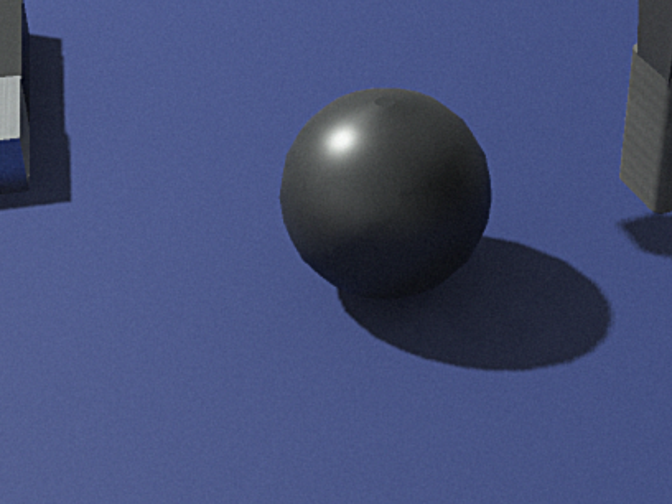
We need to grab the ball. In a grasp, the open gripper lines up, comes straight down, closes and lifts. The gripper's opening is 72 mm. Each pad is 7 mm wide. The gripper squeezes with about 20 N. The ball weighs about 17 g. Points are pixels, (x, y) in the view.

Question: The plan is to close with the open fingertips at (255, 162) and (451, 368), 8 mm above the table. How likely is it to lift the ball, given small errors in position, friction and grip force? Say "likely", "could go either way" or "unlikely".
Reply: likely
